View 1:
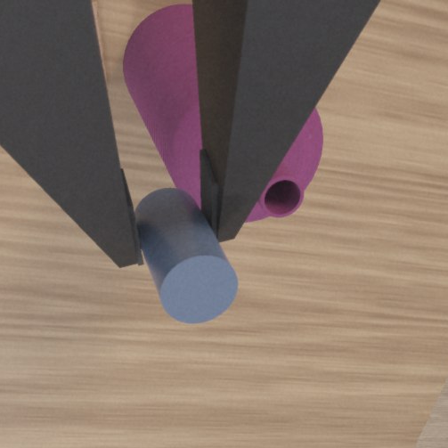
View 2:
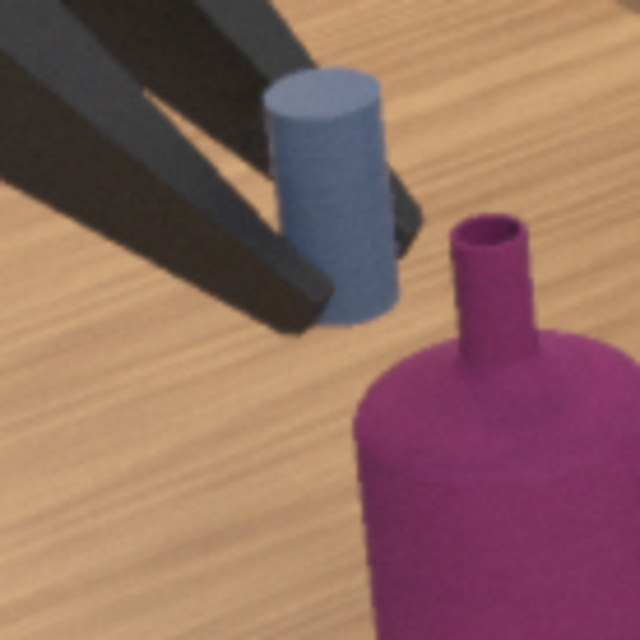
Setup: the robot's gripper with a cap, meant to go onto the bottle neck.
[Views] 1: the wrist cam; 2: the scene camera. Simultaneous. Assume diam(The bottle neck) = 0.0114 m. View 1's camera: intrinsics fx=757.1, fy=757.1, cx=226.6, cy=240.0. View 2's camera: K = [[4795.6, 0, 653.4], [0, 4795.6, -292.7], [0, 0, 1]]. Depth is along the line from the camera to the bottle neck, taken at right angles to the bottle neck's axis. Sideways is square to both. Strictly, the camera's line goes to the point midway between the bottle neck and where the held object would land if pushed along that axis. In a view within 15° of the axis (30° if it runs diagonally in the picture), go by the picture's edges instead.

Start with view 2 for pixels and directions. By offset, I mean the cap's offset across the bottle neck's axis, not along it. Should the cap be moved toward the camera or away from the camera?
away from the camera

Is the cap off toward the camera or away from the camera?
toward the camera

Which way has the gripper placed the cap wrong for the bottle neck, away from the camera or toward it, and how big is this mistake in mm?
Toward the camera, 20.4 mm.

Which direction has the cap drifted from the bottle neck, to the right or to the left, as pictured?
It has drifted to the left.

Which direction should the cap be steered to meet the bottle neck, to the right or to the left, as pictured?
It should be steered to the right.

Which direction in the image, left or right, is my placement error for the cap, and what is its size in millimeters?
Left, 21.1 mm
